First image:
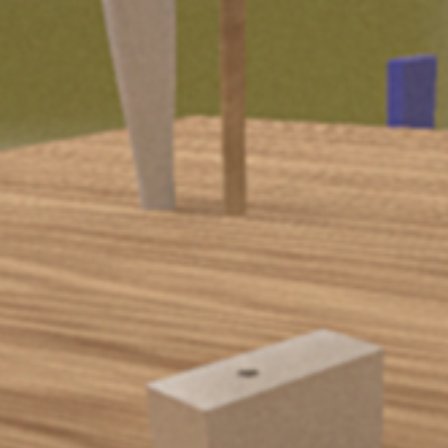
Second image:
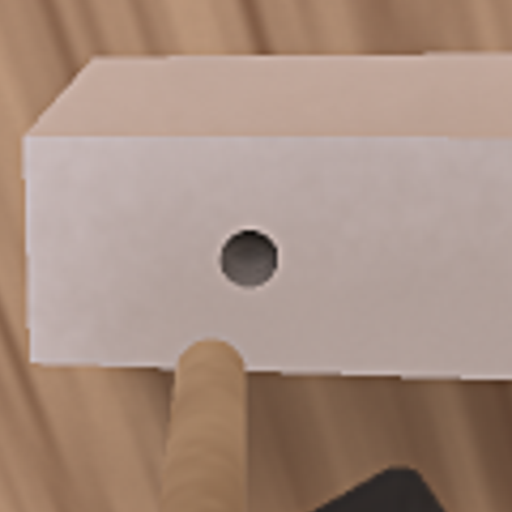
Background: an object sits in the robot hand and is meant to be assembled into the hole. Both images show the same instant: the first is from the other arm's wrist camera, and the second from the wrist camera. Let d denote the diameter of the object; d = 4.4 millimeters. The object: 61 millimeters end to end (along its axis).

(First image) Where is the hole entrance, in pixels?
(248, 373)
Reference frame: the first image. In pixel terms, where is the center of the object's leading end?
(234, 214)
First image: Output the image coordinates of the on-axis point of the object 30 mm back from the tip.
(232, 37)
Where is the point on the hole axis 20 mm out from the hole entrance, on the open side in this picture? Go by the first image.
(242, 275)
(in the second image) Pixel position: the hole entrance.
(249, 259)
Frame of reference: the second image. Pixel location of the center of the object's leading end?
(210, 371)
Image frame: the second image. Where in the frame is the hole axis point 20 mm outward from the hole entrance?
(222, 342)
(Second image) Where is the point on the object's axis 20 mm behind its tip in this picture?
(203, 487)
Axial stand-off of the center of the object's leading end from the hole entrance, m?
0.0311 m
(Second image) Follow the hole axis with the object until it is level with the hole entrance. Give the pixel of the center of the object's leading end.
(254, 235)
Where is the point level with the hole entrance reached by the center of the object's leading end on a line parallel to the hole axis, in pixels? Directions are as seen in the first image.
(243, 370)
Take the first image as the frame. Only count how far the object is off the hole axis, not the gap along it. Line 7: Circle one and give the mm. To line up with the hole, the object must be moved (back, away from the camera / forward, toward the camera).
Forward, toward the camera, 1.7 mm
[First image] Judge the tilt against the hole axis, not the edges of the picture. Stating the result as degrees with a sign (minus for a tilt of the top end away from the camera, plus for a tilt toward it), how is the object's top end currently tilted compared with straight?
-5°
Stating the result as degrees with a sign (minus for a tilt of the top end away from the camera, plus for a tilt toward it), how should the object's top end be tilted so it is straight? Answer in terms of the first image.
+5°
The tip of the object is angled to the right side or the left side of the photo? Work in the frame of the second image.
It is angled to the left side.
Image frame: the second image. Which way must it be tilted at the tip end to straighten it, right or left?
right
